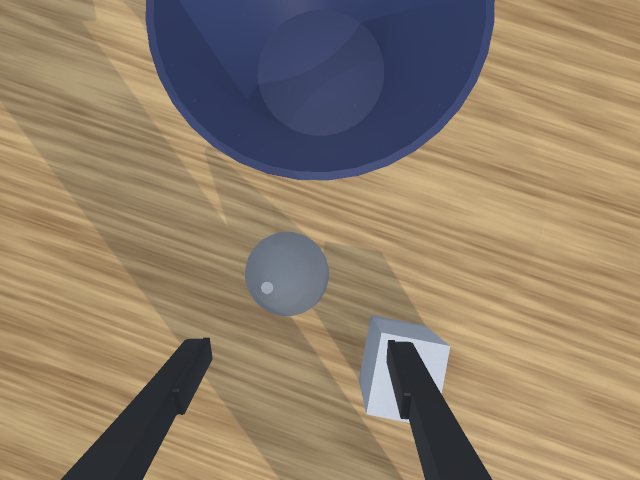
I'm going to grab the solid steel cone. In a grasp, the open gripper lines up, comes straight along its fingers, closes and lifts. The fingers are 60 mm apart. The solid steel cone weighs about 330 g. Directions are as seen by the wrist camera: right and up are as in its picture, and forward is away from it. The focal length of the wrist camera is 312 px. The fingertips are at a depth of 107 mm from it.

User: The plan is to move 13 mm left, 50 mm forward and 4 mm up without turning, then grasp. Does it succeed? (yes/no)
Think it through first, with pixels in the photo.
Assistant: Open fingertips: (220, 305) and (339, 307)
Their height above the table: 27 mm
Way in: clear.
The fingers overlap it by 6 mm from their tips.
They meet a corner or a slope.
That's too steep for friction to hold.
Answer: no
